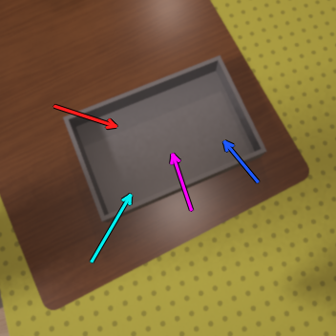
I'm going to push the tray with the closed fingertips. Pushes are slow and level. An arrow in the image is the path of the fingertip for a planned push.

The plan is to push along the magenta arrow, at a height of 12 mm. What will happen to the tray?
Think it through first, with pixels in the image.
The push goes from (191, 209) to (172, 154).
In the image, it goes mostly up.
The center of mass is at (165, 139).
The push's line passes through the center of mass.
Pushing up, through the center of mass, slides it with almost no turn.
Answer: It slides along with almost no turn.
